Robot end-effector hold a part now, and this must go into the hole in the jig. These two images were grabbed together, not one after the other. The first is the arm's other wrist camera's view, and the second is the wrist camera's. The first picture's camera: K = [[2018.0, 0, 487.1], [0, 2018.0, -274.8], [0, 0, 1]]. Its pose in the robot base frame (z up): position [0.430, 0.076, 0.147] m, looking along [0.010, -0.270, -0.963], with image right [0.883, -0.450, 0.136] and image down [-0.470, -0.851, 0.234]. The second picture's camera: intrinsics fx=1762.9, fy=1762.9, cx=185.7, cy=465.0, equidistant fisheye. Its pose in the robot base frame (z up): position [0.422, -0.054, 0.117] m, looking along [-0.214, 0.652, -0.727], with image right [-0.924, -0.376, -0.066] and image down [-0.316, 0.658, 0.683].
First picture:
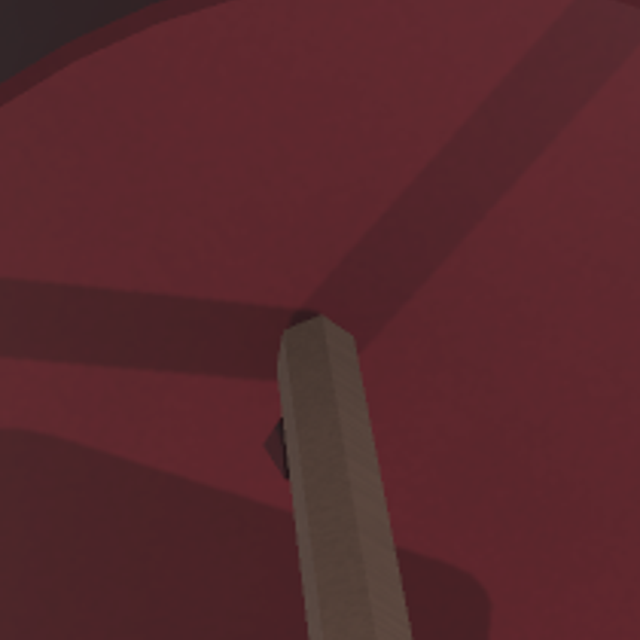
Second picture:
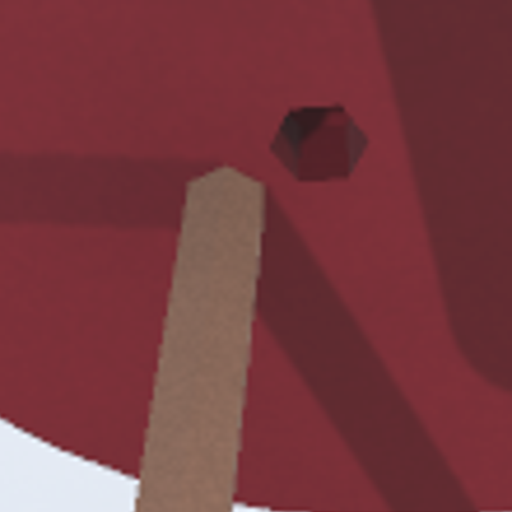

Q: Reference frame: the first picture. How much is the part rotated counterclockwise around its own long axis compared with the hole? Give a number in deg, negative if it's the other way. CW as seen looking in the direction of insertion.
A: 22
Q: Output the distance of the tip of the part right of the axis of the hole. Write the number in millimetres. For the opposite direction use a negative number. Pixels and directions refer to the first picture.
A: 0.9
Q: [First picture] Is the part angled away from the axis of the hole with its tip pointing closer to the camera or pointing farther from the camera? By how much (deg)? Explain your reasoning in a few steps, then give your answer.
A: If it were straight, the part would be seen about 31° from end-on
It's seen about 30° from end-on
Its rear end leans 31 - 30 = 1° closer to the camera, so its tip points farther from the camera
Answer: Farther, 1 degree
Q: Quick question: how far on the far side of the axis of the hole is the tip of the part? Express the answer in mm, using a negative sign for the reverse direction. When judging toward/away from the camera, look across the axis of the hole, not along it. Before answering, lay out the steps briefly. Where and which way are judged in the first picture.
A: The first picture: tip at (314, 349), hole at (309, 443)
The second picture: tip at (226, 199), hole at (319, 144)
Let g be the gap along the axis, d the offset away from the first picture's camera, and s the offset to the right in the first picture
s ≈ 0.9 mm
In the first picture it looks -6.0 mm out along the axis: 0.55 g + 0.84 d = -6.0
In the second picture it looks 3.6 mm out along the axis: 0.54 g - 0.57 d - 0.62 s = 3.6
Solving: g = 0.1 mm, d = -7.2 mm
Answer: -7.2
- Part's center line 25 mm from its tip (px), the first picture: (350, 579)
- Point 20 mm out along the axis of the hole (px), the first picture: (326, 636)
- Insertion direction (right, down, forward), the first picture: [-0.14, -0.23, 0.96]
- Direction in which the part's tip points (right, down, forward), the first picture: [-0.16, -0.22, 0.96]
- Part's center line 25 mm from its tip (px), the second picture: (191, 455)
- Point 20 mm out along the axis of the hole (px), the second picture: (316, 341)
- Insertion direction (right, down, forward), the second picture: [0.07, -0.68, 0.73]
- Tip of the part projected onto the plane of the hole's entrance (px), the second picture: (227, 197)
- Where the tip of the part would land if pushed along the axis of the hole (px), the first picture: (314, 347)
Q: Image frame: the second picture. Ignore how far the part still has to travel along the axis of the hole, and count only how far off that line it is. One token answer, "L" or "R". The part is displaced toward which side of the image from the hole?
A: L
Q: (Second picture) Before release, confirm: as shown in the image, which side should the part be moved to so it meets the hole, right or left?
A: Right
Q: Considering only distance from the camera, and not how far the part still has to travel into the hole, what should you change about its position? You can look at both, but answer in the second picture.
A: Move it closer to the camera
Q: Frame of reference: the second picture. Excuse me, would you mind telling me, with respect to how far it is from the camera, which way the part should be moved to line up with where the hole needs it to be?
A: Nearer the camera
